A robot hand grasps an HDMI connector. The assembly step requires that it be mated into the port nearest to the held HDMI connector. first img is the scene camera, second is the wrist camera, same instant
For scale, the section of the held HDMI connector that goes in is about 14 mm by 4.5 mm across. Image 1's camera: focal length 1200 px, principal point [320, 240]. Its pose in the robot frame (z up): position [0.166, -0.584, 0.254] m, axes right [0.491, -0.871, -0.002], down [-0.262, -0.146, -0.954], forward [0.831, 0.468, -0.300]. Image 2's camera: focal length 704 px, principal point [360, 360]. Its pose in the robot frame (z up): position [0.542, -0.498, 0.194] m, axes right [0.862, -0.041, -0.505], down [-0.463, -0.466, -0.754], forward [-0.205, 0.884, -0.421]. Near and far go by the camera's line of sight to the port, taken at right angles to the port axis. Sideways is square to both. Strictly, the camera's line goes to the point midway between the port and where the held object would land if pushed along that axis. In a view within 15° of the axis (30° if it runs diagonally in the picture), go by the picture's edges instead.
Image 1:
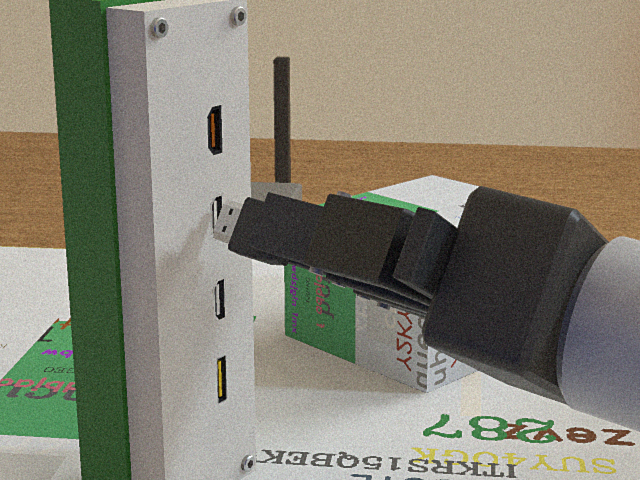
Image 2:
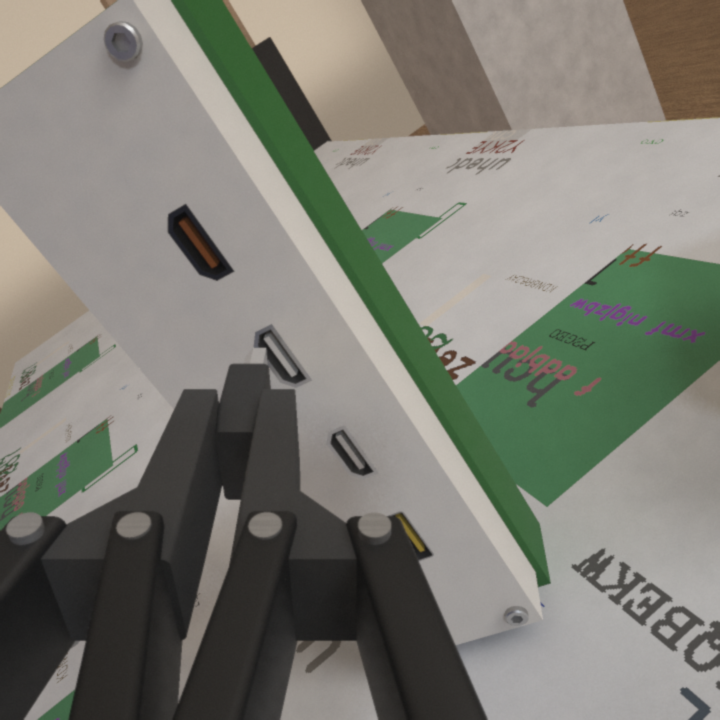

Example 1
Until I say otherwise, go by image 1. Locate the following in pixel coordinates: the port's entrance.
[217, 217]
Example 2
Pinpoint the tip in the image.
[221, 219]
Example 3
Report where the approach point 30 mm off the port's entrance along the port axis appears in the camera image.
[284, 232]
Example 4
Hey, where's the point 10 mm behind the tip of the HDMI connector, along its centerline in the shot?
[244, 226]
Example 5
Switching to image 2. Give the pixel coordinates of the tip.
[258, 374]
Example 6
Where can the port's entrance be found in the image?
[279, 358]
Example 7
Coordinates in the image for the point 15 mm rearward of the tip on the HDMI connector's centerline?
[249, 418]
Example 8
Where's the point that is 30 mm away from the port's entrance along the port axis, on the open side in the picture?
[250, 443]
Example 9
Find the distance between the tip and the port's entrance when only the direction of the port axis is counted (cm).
0.53
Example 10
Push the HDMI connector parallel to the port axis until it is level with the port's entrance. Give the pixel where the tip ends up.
[263, 361]
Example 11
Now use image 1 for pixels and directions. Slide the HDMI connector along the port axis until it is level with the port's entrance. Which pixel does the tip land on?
[209, 216]
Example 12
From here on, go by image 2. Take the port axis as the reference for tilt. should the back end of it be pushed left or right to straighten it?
left
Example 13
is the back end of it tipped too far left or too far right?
right
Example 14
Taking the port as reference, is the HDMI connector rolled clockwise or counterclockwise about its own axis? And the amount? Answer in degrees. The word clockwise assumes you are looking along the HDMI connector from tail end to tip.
31 deg clockwise
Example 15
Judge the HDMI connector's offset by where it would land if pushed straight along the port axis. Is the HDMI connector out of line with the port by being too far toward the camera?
No
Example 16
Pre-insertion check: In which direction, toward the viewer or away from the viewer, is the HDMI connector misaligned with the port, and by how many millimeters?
Away from the viewer, 2.2 mm
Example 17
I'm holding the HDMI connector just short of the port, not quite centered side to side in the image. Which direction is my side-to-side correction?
Rightward.
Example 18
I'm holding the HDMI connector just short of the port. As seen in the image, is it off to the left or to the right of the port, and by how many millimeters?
To the left, 3.3 mm
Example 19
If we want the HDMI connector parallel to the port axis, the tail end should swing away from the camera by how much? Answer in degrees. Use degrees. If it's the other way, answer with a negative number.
-1
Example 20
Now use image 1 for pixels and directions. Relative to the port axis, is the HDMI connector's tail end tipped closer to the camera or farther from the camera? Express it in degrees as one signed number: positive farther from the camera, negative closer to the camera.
4
